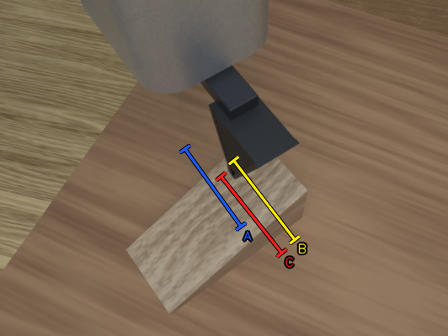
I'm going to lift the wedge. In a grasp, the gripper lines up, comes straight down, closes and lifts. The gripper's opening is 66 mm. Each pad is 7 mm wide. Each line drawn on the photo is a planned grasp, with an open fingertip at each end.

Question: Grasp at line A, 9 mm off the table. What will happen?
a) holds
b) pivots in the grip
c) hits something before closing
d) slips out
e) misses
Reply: c
